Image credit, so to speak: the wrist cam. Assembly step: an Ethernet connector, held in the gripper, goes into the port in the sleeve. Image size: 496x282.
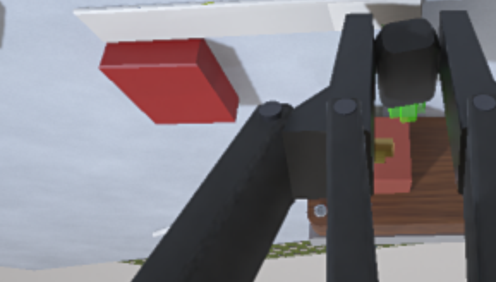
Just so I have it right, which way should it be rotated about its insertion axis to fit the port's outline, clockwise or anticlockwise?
Clockwise
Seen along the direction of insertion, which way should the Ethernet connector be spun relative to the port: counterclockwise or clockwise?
It should be spun clockwise.
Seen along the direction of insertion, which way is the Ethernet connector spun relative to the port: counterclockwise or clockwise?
It's spun counterclockwise.
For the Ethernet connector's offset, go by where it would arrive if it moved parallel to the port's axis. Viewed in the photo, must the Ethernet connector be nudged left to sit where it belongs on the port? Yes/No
Yes
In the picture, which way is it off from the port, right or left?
right
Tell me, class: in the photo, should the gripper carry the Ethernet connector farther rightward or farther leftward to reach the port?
It should carry it farther leftward.
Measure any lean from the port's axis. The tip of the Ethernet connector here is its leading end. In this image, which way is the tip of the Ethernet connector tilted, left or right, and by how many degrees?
Right, 2 degrees
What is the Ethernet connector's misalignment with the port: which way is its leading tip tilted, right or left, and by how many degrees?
Right, 2 degrees
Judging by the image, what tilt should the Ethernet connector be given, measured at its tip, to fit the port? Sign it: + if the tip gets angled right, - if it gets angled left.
-2°
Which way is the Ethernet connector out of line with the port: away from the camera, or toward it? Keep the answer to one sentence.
It is out of line away from the camera.
